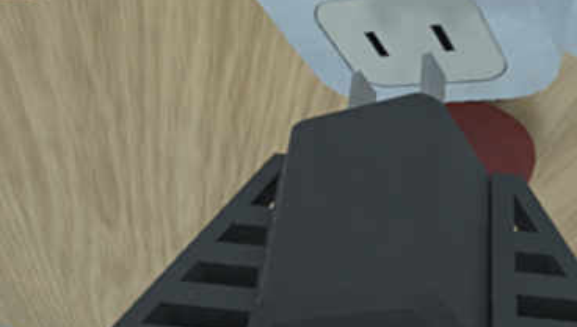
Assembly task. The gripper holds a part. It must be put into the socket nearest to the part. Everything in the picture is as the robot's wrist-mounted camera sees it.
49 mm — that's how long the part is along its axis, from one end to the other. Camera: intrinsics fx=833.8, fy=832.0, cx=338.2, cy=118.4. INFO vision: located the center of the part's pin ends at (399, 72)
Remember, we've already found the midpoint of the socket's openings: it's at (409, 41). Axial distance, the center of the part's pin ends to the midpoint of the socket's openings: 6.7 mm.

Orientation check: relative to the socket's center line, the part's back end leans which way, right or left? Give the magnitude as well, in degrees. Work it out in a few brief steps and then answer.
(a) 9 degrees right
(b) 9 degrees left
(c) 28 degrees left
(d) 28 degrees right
Tip at (399, 72)
30 mm back along its center line: (384, 227)
If it were straight, that would be at (347, 231)
The difference has a component of 33.8 px right
At about 6.85 px/mm, that's 33.8 / 6.85 = 4.9 mm
Its back end leans asin(4.9 / 30) = 9° that way, so its tip points left
Answer: a
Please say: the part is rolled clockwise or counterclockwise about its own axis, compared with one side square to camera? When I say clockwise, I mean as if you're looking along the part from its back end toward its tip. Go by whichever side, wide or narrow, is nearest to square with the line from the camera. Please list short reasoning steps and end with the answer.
Across its tip, its midline runs from (361, 82) to (438, 62)
Square to the camera, that would run from (356, 68) to (441, 76)
So it's rolled about 28° counterclockwise
Answer: Counterclockwise
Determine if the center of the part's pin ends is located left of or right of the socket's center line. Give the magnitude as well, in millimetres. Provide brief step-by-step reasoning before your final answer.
Tip at (399, 72), socket at (409, 41)
Gap along the axis ≈ 6.7 mm
Pushed straight in, it lands at (409, 41)
Its miss has a component of 0.2 px right
Scale that way ≈ 5.88 px/mm
Offset = 0.2 / 5.88 = 0.0 mm
Answer: 0.0 mm
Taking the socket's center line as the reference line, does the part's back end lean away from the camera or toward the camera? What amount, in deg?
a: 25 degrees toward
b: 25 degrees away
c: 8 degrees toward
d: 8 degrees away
c
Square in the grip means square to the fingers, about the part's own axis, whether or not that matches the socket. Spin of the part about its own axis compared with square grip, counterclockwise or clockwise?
Counterclockwise
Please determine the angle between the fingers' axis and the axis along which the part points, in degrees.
6 degrees
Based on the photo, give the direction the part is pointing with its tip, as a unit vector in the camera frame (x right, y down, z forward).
[0.12, -0.78, 0.61]
